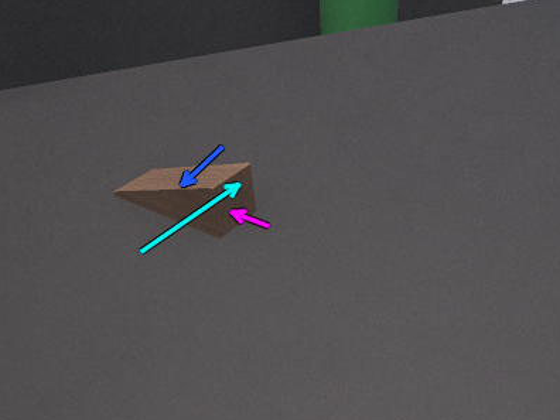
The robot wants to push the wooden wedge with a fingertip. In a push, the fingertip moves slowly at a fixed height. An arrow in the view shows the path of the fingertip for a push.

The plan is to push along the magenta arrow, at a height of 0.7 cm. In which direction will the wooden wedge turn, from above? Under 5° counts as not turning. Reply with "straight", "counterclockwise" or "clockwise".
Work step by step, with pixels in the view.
The push goes from (267, 225) to (232, 212).
In the view, it goes mostly left.
The center of mass is at (195, 193). Projected to the push's height, it's at (196, 198).
The push's line passes through the center of mass.
Pushing left, through the center of mass, slides it with almost no turn.
Answer: straight
